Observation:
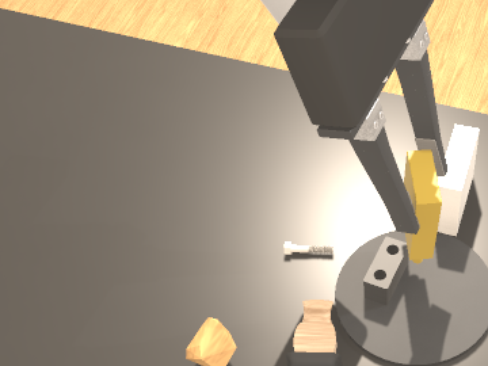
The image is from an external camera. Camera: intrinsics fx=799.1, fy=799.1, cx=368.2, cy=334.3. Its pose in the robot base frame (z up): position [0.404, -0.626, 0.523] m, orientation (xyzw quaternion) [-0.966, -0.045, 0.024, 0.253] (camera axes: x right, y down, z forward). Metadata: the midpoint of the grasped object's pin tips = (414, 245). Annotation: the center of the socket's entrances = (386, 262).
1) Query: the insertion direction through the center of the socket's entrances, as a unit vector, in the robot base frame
[0.00, 0.00, -1.00]
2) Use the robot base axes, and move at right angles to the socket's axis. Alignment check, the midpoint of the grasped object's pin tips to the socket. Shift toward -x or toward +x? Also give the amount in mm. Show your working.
Move to the right ≈ -21.0 mm, along [1.00, 0.06, 0.00]
Move away from the viewer ≈ -11.1 mm, along [-0.06, 1.00, 0.00]
x: -21.0 × 1.0 + -11.1 × -0.06 = -20.3 mm
=> -x, 20.3 mm
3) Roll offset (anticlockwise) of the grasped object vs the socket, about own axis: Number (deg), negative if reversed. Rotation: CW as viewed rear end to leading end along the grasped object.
30
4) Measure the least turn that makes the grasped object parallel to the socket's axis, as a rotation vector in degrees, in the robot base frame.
[0, -3, 0]
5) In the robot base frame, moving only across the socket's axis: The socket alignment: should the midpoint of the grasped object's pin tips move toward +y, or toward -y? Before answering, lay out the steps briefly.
Move to the right ≈ -21.0 mm, along [1.00, 0.06, 0.00]
Move away from the viewer ≈ -11.1 mm, along [-0.06, 1.00, 0.00]
y: -21.0 × 0.06 + -11.1 × 1.0 = -12.4 mm
=> -y
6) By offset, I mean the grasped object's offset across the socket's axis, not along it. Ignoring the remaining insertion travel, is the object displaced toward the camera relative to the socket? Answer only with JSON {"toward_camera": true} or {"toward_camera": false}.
{"toward_camera": false}
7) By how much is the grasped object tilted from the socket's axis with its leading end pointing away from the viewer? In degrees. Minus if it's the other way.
0
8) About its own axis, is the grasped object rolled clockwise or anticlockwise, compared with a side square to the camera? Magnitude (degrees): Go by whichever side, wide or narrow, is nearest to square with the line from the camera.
anticlockwise, 14°
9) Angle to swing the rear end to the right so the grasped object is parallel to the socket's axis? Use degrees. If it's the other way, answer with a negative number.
-3
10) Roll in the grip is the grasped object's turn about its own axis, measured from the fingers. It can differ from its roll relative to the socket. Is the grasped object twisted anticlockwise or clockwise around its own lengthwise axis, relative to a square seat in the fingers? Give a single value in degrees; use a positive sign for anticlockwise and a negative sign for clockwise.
30
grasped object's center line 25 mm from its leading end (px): (417, 225)
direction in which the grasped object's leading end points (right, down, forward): [-0.03, 0.49, 0.87]
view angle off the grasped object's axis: 36°
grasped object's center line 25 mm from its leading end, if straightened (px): (415, 225)
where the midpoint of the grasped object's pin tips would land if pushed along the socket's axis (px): (414, 250)
